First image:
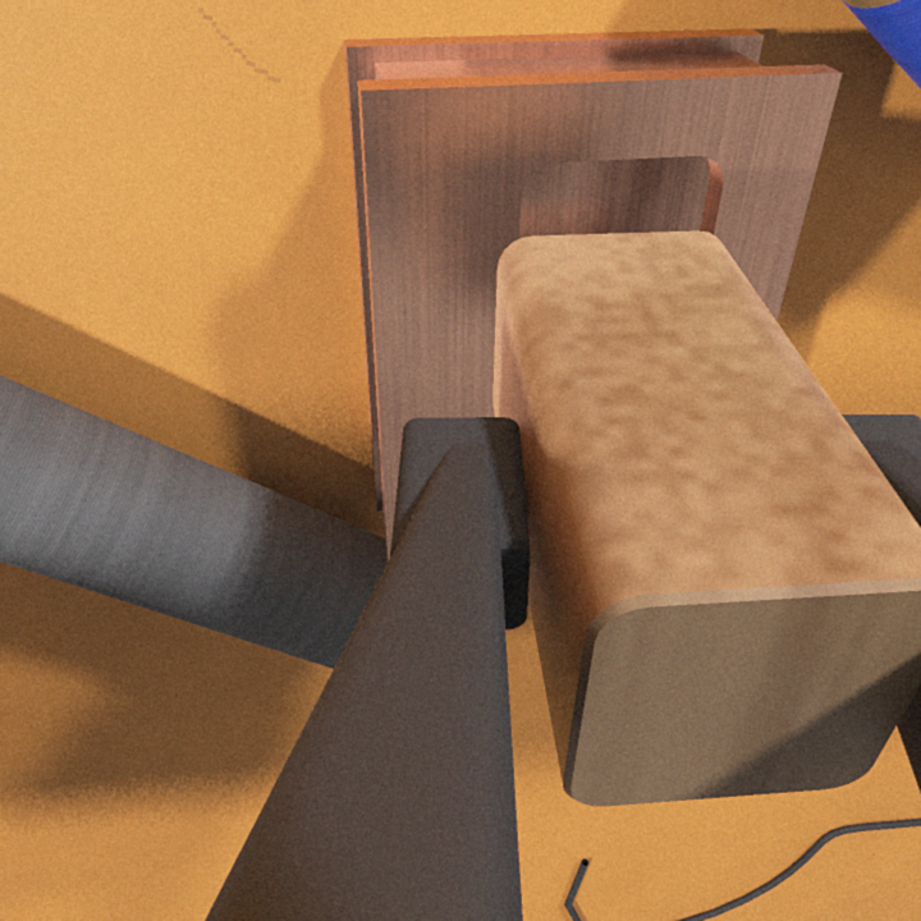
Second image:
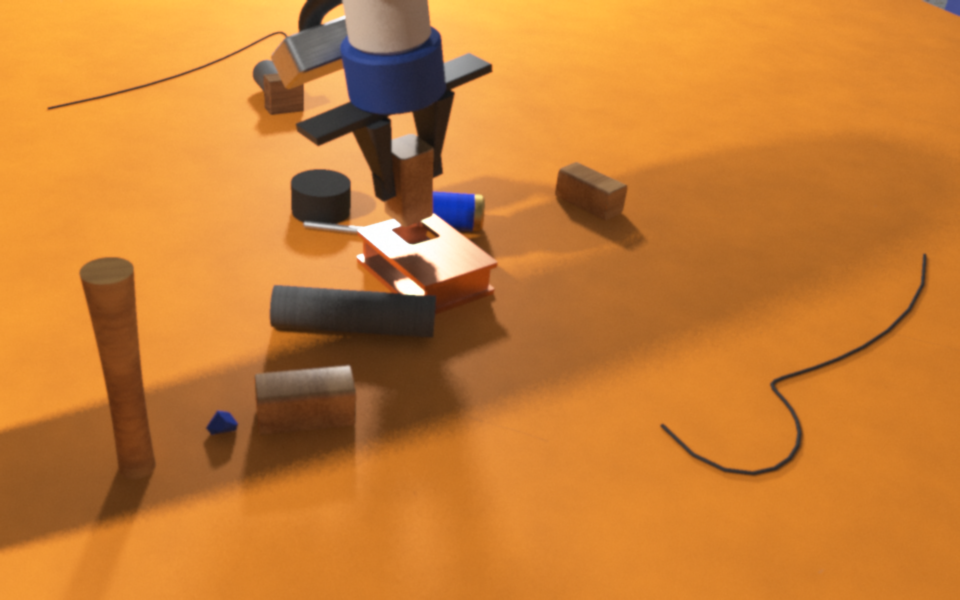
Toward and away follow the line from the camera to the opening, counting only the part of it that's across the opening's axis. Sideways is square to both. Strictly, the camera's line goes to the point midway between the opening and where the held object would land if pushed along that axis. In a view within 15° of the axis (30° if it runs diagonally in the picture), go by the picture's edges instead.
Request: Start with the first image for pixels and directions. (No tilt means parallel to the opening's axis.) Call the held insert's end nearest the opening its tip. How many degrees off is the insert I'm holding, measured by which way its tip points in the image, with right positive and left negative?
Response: 6°
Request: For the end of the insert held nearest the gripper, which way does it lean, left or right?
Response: left
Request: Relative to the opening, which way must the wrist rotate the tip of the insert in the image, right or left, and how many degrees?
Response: Left, 6 degrees
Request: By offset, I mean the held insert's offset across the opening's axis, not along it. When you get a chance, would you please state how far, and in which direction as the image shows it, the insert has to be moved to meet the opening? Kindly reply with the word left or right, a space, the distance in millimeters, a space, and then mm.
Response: right 6.1 mm
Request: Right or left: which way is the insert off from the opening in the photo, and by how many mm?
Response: Left, 6.1 mm
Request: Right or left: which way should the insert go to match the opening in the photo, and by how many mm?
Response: Right, 6.1 mm
